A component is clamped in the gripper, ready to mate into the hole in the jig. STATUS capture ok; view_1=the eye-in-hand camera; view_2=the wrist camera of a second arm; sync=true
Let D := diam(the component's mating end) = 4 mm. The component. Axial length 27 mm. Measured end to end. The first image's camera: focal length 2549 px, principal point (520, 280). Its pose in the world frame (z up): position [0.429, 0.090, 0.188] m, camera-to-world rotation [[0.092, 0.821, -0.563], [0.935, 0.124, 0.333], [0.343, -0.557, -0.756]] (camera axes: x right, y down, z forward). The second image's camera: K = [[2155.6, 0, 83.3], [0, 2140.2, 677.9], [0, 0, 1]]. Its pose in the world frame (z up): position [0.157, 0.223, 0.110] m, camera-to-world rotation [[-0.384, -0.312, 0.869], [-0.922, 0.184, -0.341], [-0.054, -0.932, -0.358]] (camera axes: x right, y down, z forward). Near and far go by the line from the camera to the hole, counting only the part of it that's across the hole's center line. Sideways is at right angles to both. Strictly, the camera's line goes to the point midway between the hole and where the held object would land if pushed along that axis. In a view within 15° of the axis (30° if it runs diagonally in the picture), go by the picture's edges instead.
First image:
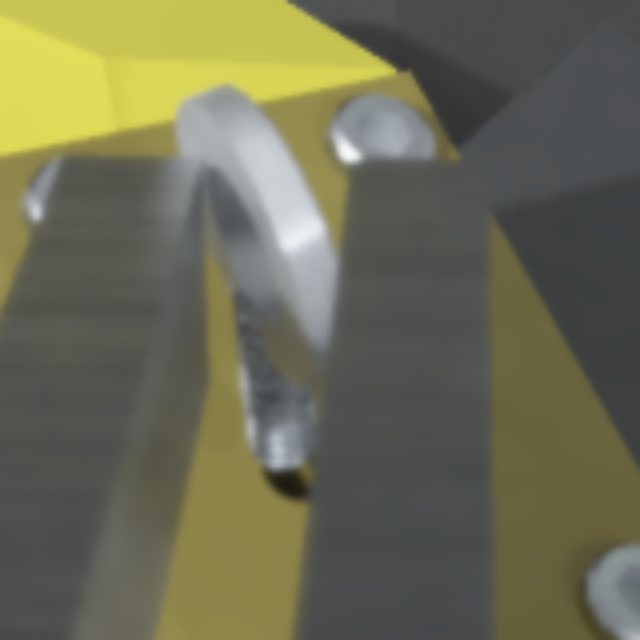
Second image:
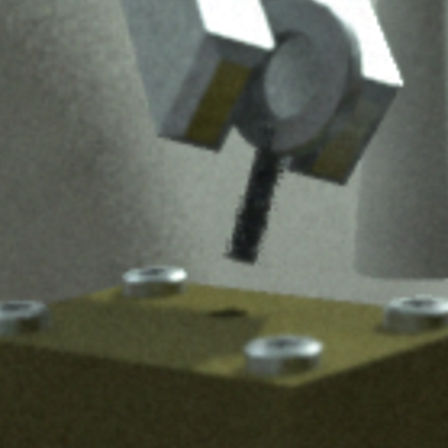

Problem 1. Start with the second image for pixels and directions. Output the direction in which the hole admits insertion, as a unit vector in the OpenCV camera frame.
[0.05, 0.93, 0.36]
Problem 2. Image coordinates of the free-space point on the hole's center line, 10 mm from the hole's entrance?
(223, 214)
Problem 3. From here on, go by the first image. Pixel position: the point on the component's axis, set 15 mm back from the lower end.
(268, 281)
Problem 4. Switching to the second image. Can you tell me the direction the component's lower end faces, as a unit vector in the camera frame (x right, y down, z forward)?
[-0.26, 0.93, 0.26]
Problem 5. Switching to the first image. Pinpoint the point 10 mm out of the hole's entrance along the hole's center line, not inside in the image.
(346, 380)
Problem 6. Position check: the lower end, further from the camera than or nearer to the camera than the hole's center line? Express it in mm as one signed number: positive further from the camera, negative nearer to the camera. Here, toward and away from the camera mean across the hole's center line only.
-2
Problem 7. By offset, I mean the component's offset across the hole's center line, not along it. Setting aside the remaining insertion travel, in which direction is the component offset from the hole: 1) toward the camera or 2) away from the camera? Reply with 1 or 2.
1
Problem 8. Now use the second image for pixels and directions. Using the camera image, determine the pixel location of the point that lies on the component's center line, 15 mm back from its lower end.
(281, 114)
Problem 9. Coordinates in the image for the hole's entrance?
(226, 313)
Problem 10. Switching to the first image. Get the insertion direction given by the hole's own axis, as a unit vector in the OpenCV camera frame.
[-0.34, 0.56, 0.76]
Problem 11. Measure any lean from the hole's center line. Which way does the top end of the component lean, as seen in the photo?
Left
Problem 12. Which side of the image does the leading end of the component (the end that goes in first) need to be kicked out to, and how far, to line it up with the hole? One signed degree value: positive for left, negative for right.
17°
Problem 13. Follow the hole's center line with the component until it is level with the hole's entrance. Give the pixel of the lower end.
(260, 483)
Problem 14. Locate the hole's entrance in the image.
(296, 470)
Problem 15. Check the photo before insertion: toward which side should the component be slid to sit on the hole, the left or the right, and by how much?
The right, 2 mm
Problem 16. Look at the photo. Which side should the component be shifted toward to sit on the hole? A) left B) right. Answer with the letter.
B
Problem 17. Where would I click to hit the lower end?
(283, 440)
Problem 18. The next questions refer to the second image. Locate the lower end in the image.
(240, 261)
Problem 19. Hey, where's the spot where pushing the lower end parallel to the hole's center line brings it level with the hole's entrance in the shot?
(241, 309)
